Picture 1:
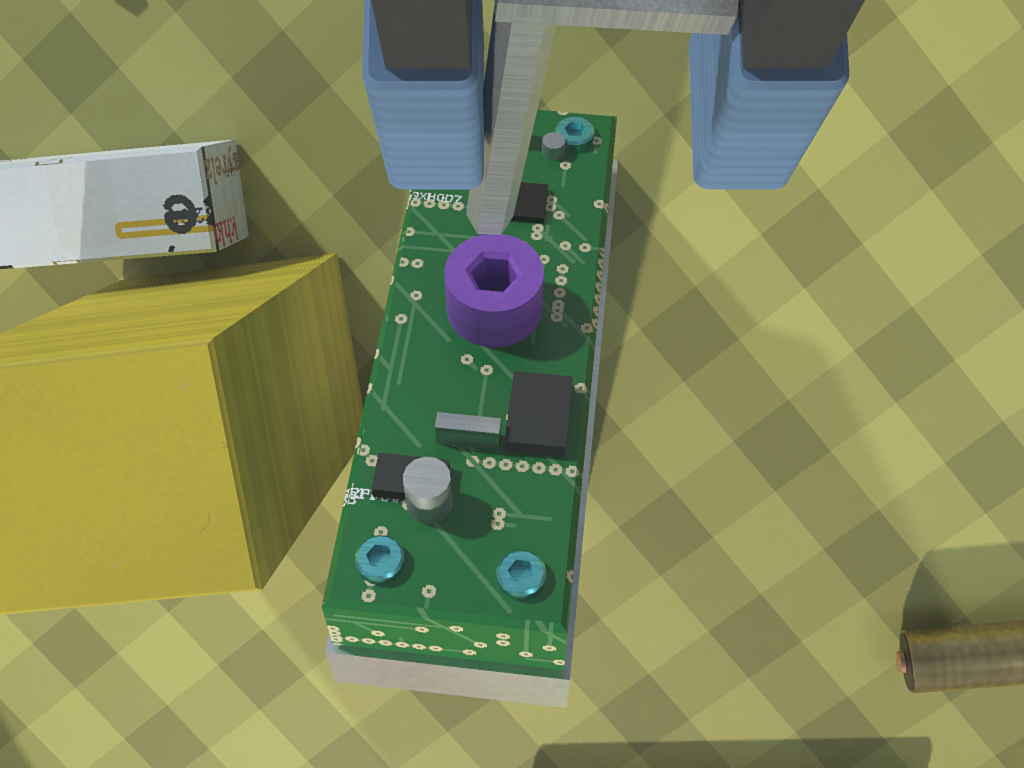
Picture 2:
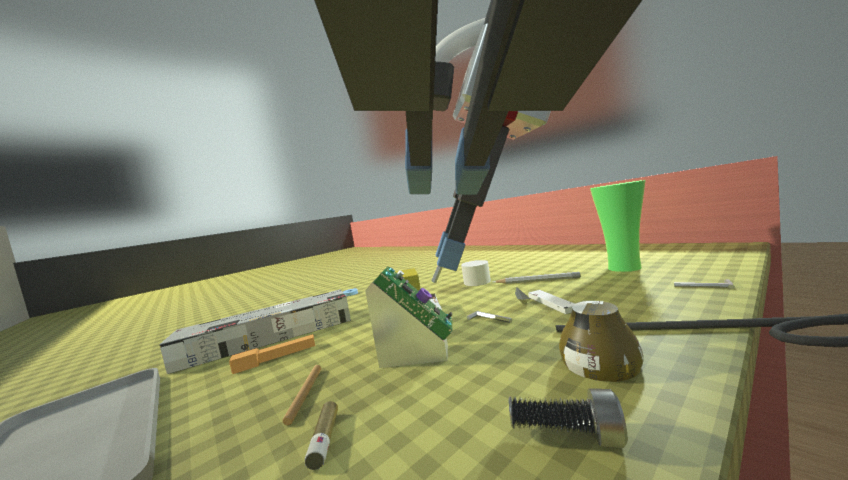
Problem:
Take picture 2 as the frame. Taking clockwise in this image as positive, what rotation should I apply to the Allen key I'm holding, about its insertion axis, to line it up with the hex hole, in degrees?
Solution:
+7°
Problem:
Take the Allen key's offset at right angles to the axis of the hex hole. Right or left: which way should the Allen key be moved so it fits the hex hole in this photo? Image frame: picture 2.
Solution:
right
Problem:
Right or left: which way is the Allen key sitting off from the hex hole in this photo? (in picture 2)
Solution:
left
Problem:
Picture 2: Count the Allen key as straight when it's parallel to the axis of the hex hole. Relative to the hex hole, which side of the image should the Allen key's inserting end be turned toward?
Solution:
Left
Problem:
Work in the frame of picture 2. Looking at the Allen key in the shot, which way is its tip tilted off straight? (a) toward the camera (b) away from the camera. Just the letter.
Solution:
b
